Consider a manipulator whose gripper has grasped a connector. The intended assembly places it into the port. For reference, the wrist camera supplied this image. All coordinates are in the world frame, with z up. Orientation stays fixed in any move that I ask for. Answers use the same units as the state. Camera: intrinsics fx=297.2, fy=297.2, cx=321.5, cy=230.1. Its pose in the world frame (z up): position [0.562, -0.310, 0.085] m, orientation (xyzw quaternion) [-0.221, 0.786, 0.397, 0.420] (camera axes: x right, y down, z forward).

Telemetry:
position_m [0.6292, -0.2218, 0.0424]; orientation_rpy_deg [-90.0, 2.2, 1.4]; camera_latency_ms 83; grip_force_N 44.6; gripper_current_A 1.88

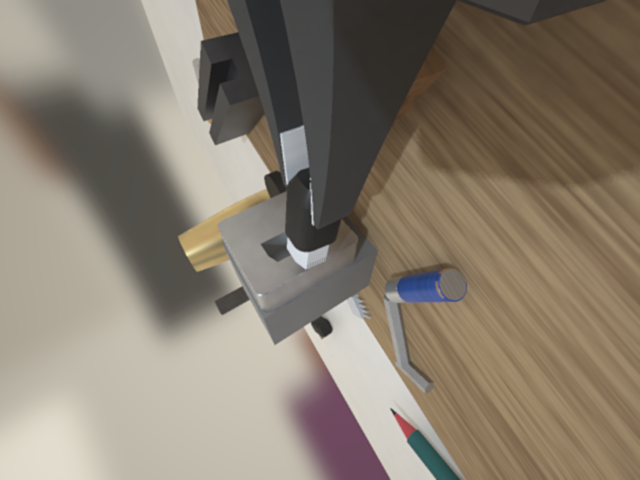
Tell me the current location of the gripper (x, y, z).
[0.6292, -0.2218, 0.0424]
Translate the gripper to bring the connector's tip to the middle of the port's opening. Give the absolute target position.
[0.6469, -0.2110, 0.0496]
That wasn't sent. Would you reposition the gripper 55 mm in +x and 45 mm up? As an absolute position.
[0.6842, -0.2218, 0.0874]
